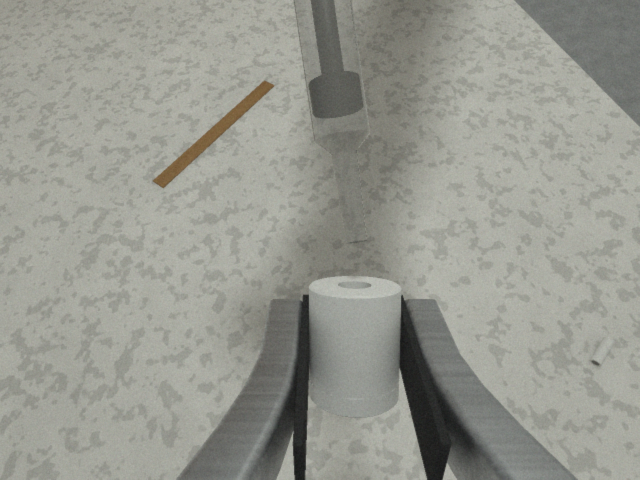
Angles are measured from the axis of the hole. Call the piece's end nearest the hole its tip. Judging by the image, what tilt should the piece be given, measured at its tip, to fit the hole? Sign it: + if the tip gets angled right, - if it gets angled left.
-9°

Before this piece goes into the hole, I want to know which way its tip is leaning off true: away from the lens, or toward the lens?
Toward the lens

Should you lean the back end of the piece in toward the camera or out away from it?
toward
